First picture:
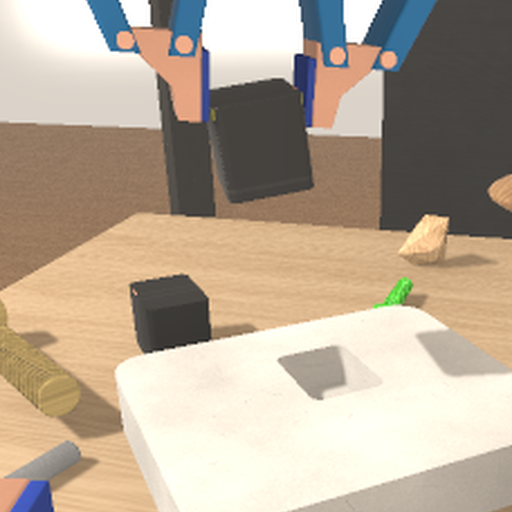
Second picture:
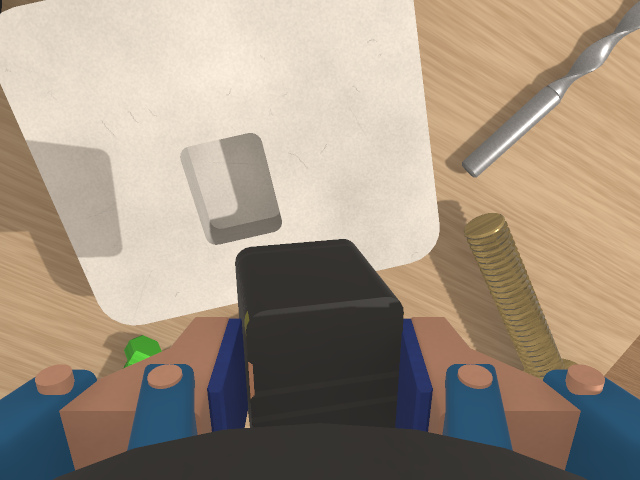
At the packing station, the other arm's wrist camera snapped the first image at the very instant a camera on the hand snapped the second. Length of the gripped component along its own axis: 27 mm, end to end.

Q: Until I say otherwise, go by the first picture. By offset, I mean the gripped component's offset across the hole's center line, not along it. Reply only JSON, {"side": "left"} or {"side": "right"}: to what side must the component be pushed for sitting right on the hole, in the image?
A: {"side": "right"}
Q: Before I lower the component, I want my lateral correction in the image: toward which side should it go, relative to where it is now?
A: The right.
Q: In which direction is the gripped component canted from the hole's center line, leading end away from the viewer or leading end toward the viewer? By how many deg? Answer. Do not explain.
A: 3° away
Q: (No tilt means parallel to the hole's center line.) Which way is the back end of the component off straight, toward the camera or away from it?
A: Toward the camera, by 3°.
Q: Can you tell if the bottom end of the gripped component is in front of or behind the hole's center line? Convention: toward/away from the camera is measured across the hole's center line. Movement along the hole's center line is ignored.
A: Behind
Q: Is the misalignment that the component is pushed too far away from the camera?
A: Yes
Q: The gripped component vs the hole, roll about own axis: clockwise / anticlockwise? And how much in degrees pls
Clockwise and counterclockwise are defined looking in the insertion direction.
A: 12° clockwise
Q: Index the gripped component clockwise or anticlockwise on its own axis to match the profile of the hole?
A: Anticlockwise
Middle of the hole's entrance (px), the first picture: (328, 370)
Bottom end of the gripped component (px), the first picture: (264, 181)
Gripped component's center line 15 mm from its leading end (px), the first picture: (255, 133)
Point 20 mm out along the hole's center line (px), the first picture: (328, 317)
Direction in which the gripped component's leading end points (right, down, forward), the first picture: [0.13, 0.86, 0.50]
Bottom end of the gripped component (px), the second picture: (298, 314)
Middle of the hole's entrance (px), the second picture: (232, 191)
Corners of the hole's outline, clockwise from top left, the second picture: (177, 149), (259, 130), (284, 229), (208, 247)
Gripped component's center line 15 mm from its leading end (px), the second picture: (312, 352)
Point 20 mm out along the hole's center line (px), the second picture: (228, 210)
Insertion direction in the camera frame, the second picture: [-0.10, -0.38, 0.92]
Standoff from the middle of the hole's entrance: 64 mm
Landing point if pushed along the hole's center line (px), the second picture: (287, 216)
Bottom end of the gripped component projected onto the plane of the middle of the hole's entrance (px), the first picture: (272, 364)
